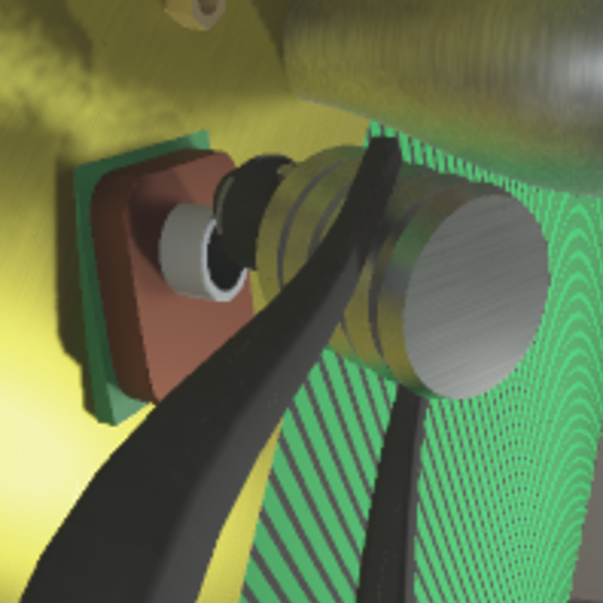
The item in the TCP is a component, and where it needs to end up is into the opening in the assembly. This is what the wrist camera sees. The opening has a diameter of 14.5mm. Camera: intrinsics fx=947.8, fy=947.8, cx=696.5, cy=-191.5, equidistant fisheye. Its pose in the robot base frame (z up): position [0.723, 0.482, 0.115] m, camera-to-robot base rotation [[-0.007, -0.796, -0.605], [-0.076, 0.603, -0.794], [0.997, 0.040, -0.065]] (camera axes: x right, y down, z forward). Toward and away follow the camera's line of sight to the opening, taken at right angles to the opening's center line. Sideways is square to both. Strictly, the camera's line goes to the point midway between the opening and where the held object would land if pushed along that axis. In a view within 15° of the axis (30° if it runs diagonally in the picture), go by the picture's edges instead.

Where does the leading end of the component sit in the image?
(241, 201)
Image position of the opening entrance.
(226, 255)
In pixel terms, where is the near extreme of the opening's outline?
(206, 253)
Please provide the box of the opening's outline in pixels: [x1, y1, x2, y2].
[206, 218, 244, 291]
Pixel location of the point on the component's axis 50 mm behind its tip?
(425, 278)
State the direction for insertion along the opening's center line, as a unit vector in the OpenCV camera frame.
[-1.00, 0.05, 0.05]
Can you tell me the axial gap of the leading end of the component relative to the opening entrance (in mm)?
4 mm
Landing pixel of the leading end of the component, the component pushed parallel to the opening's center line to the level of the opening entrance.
(223, 199)
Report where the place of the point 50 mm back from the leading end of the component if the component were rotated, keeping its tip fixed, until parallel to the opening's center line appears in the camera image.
(492, 220)
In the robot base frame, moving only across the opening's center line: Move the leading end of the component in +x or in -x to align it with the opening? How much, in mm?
-x, 7 mm
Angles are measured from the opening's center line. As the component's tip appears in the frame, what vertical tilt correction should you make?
Tip tilted down
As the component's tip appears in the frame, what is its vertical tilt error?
Tip tilted up
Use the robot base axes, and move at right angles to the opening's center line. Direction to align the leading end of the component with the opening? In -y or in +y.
+y
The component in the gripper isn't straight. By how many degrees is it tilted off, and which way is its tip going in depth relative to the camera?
24°, tip away from the camera
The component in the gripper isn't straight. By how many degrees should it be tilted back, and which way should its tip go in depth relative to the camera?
24°, tip toward the camera
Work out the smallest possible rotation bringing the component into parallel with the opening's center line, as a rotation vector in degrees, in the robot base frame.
[21, -15, -2]
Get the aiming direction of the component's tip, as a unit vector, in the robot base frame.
[-0.32, -0.30, -0.90]
